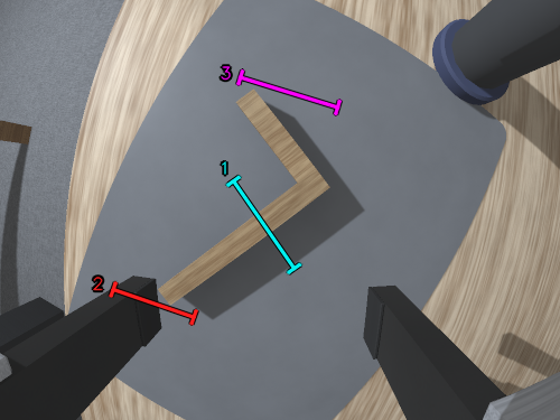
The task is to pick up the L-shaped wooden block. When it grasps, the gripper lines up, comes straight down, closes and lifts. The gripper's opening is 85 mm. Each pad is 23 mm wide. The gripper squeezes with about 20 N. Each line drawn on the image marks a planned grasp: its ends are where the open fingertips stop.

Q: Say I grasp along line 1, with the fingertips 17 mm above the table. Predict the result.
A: It's held firmly, and lifts cleanly.
